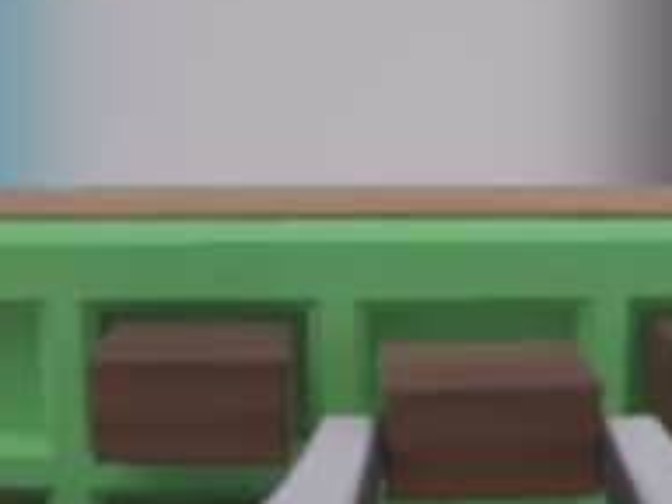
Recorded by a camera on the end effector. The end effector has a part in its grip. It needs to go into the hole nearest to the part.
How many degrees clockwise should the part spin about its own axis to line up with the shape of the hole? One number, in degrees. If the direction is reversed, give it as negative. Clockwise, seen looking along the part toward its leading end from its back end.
0
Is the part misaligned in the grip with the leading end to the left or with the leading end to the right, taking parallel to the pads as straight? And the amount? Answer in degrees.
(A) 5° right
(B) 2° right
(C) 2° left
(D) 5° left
D
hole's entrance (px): x=475, y=378
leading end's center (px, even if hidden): x=474, y=393
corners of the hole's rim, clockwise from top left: x=367, y=313, x=581, y=310, x=579, y=439, x=369, y=444
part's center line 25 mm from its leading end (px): x=494, y=441
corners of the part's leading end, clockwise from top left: x=384, y=347, x=563, y=345, x=562, y=437, x=384, y=441
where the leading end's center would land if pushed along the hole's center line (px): x=467, y=378
